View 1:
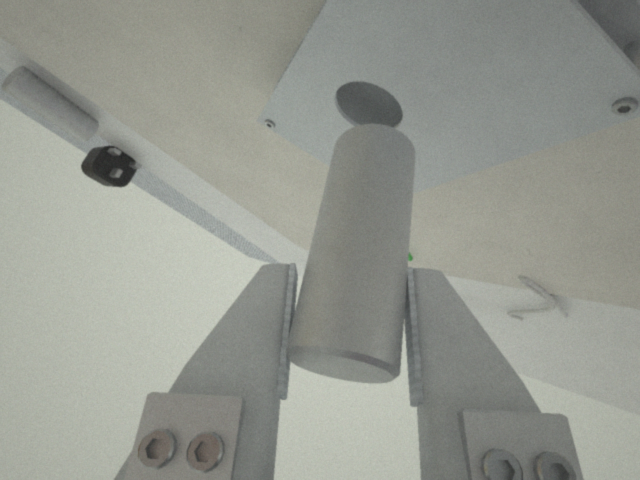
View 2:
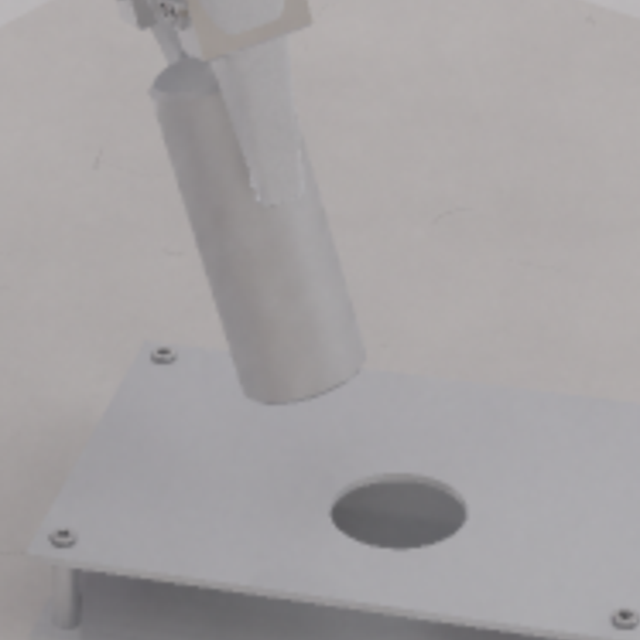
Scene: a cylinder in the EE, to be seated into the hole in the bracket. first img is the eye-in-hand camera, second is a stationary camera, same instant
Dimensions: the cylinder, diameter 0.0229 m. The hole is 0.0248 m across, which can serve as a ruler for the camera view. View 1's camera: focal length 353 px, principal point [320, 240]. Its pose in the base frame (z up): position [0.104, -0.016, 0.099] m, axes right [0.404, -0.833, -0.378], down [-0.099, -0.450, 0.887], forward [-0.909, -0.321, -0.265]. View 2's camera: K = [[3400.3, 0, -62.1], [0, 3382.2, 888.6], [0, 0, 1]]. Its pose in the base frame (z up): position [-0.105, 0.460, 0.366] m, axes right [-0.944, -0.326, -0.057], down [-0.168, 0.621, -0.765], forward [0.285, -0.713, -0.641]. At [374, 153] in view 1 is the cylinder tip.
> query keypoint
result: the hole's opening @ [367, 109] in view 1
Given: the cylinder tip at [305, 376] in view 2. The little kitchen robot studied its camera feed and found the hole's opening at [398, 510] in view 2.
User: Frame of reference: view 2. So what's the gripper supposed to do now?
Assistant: Swing the cylinder's back end 16.3 degrees right and 7.4 degrees to the near side, pivoting on its tip. Shift the cylinder 17.1 mm right and 5.1 mm to the near side. Then push it straight in.
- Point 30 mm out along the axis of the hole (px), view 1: [336, 182]
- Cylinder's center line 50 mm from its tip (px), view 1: [347, 323]
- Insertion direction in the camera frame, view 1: [0.38, -0.89, 0.26]
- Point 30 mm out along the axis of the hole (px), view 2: [403, 368]
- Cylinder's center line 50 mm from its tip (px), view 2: [227, 118]
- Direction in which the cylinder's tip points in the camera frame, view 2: [0.32, 0.82, 0.48]
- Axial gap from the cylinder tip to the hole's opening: 25.0 mm
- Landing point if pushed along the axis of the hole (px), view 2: [304, 494]
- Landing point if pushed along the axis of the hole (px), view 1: [402, 85]
